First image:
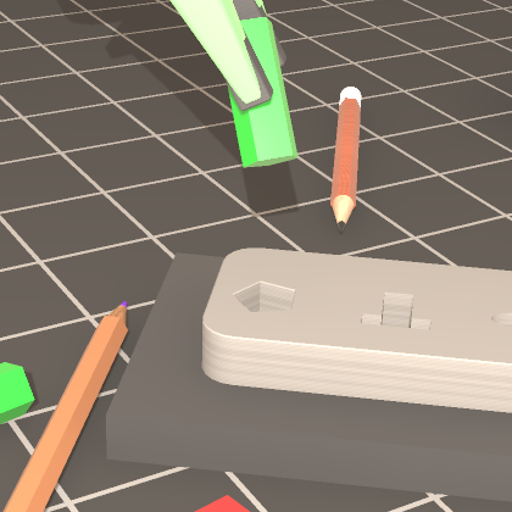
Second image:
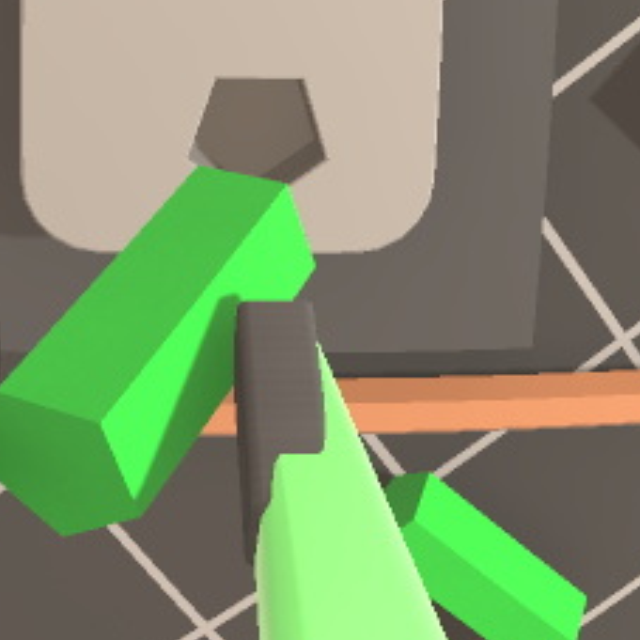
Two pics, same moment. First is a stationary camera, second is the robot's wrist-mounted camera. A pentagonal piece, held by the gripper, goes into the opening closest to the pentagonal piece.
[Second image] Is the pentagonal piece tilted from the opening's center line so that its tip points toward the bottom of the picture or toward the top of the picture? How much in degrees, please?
Up, 16°

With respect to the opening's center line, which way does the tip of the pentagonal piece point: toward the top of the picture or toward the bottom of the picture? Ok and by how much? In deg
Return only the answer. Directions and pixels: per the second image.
Up, 16°

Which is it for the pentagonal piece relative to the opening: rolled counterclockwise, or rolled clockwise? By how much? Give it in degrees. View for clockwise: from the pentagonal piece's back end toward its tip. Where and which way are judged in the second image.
0°

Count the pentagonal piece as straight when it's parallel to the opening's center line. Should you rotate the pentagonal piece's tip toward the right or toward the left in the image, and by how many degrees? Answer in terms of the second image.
Toward the left, 28°

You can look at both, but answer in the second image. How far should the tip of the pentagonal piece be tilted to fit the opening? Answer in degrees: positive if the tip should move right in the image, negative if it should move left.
-28°
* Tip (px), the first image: (272, 161)
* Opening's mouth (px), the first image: (266, 297)
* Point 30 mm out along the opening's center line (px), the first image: (270, 188)
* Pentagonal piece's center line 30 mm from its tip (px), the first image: (248, 41)
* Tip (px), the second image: (243, 230)
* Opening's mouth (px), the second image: (257, 137)
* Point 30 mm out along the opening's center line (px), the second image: (286, 210)
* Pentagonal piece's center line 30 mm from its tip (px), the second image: (81, 434)
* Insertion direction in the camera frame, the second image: [-0.03, -0.13, 0.99]
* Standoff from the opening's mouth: 35.1 mm
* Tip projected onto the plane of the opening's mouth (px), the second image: (218, 140)
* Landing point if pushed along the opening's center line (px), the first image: (267, 288)

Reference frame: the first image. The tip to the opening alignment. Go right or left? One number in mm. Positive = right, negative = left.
-0.2

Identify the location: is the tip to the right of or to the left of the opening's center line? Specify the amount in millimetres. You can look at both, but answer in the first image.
Right, 0.2 mm
